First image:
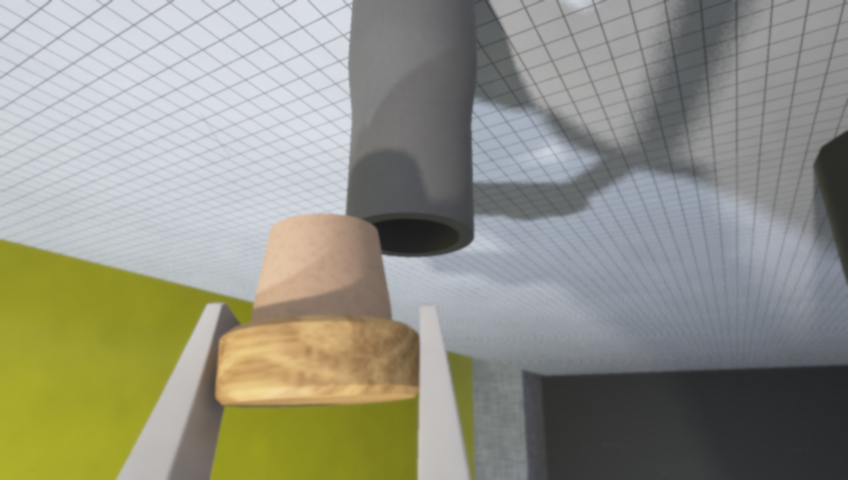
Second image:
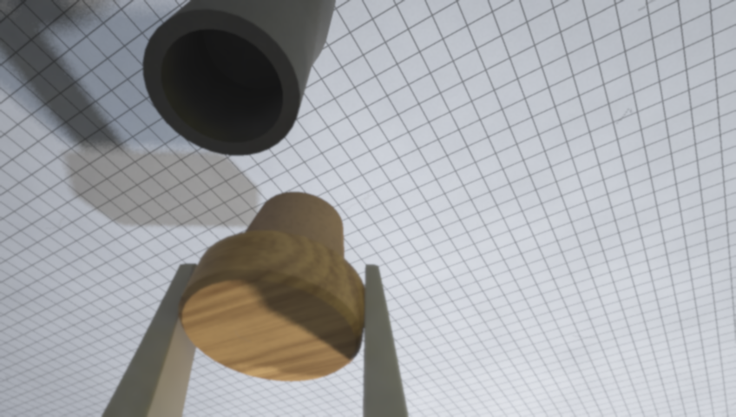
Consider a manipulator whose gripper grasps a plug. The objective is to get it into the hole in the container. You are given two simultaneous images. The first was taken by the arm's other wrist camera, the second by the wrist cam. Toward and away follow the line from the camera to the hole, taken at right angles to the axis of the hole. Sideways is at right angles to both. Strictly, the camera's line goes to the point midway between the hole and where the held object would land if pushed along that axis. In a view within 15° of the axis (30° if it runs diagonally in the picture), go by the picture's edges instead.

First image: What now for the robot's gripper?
Swing the plug's tail end 3° to the left, pivoting on its leading end. Move the plug 16 mm to the right and 23 mm further from the camera. Then guide it straight in.
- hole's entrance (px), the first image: (409, 237)
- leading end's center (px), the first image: (324, 234)
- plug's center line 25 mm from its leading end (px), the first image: (322, 394)
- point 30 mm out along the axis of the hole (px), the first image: (406, 382)
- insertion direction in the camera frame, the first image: [0.01, -0.94, 0.34]
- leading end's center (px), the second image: (301, 225)
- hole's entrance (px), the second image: (223, 90)
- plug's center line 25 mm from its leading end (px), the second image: (271, 331)
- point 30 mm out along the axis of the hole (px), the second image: (160, 191)
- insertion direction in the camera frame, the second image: [0.01, -0.64, 0.77]
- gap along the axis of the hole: 9 mm
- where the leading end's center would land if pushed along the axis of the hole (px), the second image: (306, 198)
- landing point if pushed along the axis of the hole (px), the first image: (328, 186)
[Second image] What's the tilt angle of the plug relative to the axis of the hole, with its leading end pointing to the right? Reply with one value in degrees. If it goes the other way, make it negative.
+3
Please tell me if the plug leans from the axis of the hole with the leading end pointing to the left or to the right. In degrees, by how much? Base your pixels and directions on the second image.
right, 3°
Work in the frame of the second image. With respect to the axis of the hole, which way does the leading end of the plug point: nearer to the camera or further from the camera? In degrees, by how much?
nearer, 2°
